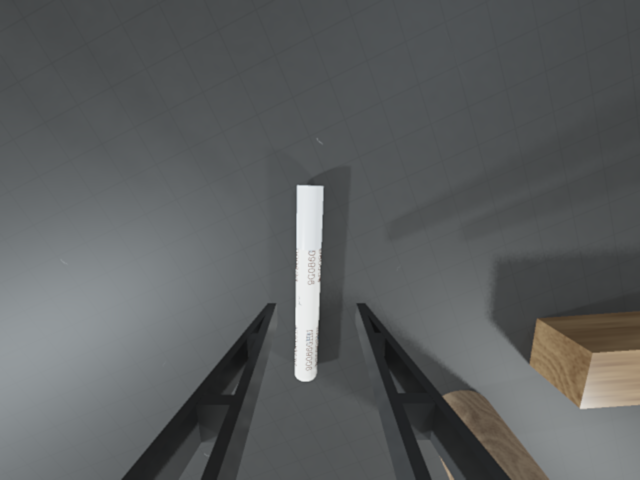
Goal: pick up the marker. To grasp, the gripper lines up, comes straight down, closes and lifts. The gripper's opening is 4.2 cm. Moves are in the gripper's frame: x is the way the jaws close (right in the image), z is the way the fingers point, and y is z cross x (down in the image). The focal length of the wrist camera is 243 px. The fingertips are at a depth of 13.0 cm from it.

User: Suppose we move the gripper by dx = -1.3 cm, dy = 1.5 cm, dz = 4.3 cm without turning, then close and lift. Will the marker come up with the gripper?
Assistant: Yes.

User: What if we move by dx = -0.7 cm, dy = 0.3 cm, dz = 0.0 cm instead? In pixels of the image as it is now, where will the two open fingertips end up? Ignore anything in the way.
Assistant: (264, 318) and (342, 317)

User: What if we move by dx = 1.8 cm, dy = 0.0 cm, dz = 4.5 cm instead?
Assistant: (312, 279) and (371, 279)

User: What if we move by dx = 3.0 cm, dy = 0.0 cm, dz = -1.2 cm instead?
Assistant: (334, 325) and (421, 325)

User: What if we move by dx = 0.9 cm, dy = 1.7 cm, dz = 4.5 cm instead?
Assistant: (299, 301) and (357, 301)

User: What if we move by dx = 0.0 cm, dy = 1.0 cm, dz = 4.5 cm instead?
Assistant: (287, 292) and (345, 292)

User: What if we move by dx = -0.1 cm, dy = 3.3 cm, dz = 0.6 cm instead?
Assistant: (278, 357) and (349, 356)

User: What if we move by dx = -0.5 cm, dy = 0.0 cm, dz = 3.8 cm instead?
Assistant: (278, 284) and (339, 283)
